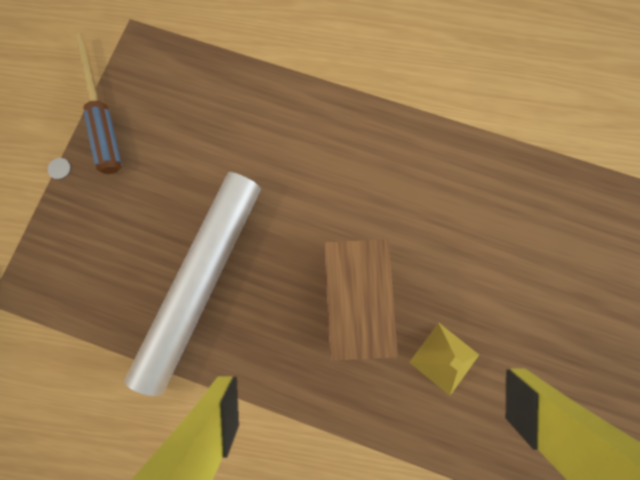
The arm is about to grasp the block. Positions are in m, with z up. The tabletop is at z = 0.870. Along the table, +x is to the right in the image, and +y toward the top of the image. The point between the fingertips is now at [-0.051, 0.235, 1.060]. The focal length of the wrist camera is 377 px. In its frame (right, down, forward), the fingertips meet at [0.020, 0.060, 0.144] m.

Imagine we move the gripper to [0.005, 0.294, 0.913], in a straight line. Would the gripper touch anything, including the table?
Yes.

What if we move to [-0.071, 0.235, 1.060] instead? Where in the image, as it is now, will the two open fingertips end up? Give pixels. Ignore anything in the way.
[186, 400] and [452, 393]

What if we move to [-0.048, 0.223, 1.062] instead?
[245, 436] and [520, 429]

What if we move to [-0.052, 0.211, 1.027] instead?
[250, 437] and [472, 431]

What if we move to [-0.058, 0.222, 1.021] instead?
[240, 409] and [453, 403]

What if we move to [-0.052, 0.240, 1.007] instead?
[258, 365] and [453, 360]

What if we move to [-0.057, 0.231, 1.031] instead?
[239, 393] and [462, 387]

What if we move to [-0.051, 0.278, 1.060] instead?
[242, 286] and [495, 279]

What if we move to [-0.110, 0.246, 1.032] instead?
[125, 359] and [346, 353]
